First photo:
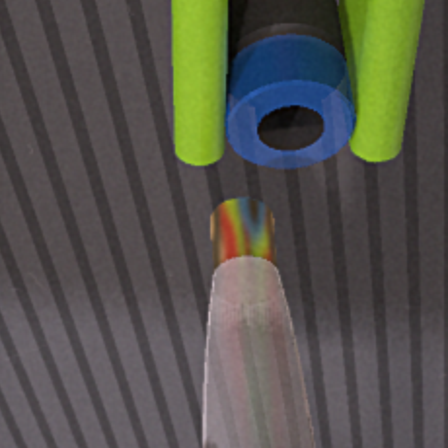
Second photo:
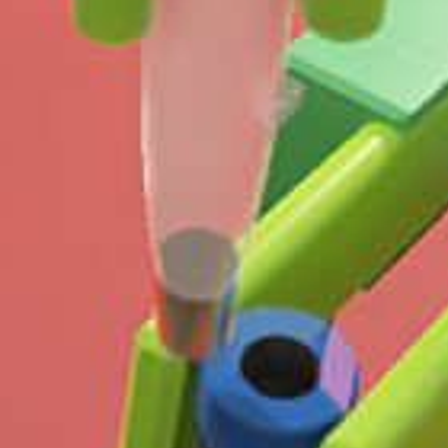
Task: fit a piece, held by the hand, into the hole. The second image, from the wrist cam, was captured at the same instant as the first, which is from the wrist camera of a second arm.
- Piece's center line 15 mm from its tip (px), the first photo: (249, 329)
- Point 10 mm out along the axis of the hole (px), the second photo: (289, 296)
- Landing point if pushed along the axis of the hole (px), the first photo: (238, 167)
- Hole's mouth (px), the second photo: (280, 367)
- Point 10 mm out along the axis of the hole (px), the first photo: (298, 197)
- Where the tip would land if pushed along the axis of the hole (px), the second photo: (188, 379)
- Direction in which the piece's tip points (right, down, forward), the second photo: [0.05, 0.73, 0.68]
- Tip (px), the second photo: (192, 329)
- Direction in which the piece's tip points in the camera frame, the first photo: [0.03, -0.76, 0.65]
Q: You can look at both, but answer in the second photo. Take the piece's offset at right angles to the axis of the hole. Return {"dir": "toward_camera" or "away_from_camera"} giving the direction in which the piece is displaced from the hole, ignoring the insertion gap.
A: {"dir": "toward_camera"}
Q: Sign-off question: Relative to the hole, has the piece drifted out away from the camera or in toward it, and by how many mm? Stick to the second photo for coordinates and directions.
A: In toward the camera, 3 mm
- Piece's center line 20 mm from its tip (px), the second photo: (204, 173)
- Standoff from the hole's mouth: 7 mm
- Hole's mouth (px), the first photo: (290, 128)
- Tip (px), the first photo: (241, 216)
